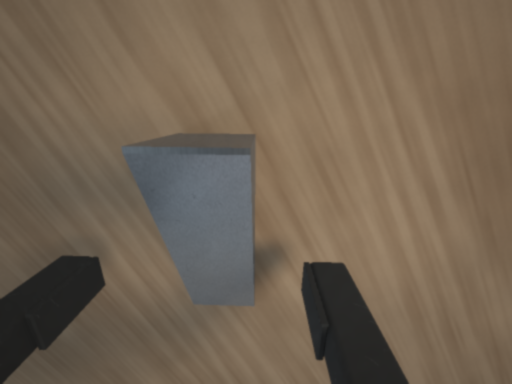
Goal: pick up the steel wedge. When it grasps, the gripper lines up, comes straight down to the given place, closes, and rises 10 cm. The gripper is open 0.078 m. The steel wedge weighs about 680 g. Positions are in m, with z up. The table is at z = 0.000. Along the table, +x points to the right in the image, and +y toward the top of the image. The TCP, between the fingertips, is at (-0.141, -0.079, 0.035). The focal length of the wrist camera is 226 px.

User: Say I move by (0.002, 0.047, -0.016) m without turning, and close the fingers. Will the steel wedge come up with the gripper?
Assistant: Yes.

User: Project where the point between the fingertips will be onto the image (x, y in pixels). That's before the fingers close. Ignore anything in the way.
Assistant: (207, 144)

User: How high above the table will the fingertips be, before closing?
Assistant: 0.020 m
